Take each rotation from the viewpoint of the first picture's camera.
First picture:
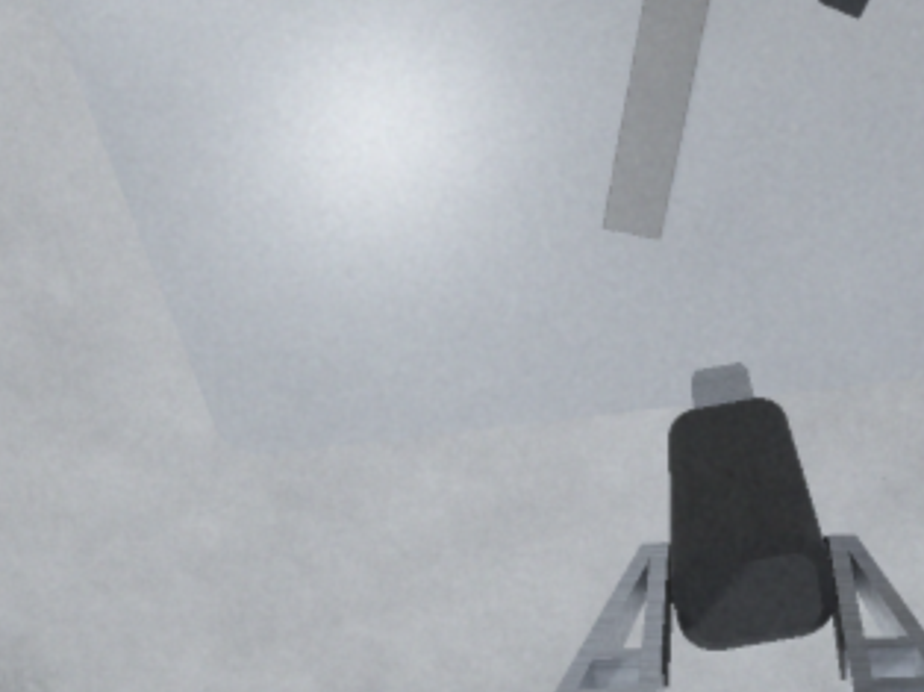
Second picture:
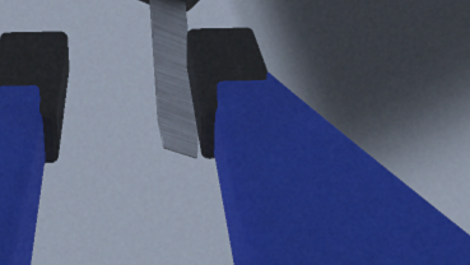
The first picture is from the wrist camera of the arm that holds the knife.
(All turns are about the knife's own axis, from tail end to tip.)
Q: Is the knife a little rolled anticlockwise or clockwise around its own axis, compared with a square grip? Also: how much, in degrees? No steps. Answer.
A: Anticlockwise, 7 degrees
